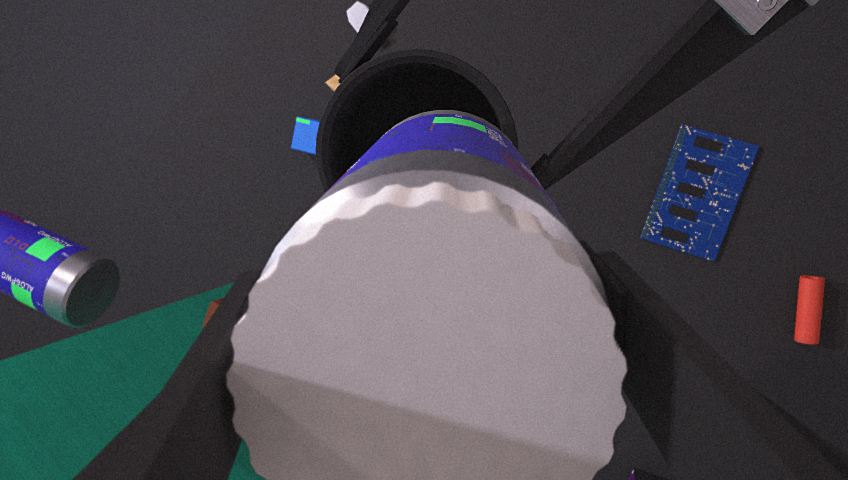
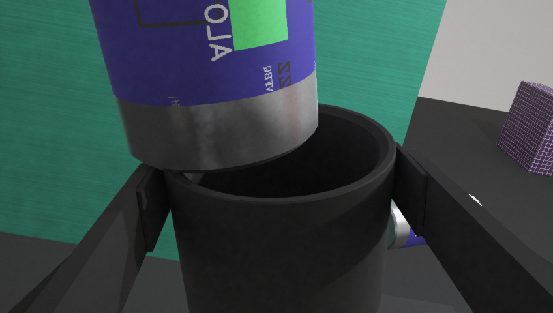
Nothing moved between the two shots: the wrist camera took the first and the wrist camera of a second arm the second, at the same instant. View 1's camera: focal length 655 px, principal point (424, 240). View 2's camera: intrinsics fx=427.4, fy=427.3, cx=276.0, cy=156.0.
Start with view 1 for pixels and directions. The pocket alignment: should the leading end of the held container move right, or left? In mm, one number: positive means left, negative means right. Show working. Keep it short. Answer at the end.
Leading end at (444, 195), pocket at (415, 154)
Gap along the axis ≈ 1.7 mm
Pushed straight in, it lands at (444, 194)
Its miss has a component of 28.7 px right
Scale that way ≈ 3.09 px/mm
Offset = 28.7 / 3.09 = 9.3 mm
Answer: 9.3
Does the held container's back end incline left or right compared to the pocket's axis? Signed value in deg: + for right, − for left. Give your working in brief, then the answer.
Leading end at (444, 195)
50 mm back along its center line: (440, 235)
If it were straight, that would be at (435, 225)
The difference has a component of 4.5 px right
At about 4.02 px/mm, that's 4.5 / 4.02 = 1.1 mm
Its back end leans asin(1.1 / 50) = 1° that way, so its leading end points left
Answer: 1
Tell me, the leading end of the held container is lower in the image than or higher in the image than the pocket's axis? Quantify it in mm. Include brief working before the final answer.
Leading end at (444, 195), pocket at (415, 154)
Gap along the axis ≈ 1.7 mm
Pushed straight in, it lands at (444, 194)
Its miss has a component of 39.3 px down in the image
Scale that way ≈ 3.08 px/mm
Offset = 39.3 / 3.08 = 12.8 mm
Answer: lower, 12.8 mm
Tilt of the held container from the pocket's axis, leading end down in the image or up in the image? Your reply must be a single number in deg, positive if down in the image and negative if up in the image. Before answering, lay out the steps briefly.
Leading end at (444, 195)
50 mm back along its center line: (440, 235)
If it were straight, that would be at (435, 225)
The difference has a component of 9.3 px down in the image
At about 3.94 px/mm, that's 9.3 / 3.94 = 2.4 mm
Its back end leans asin(2.4 / 50) = 3° that way, so its leading end points up in the image
Answer: -3
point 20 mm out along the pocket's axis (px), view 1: (410, 161)
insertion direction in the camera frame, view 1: [0.07, -0.22, 0.97]
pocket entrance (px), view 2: (278, 139)
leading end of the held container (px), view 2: (224, 132)
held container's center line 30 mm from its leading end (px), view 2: (209, 26)
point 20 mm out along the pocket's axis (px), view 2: (275, 71)
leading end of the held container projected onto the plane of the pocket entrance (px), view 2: (225, 137)
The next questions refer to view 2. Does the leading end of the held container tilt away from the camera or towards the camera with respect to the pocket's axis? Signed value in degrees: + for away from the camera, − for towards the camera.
-1
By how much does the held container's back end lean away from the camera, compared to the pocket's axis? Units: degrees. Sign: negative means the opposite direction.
1
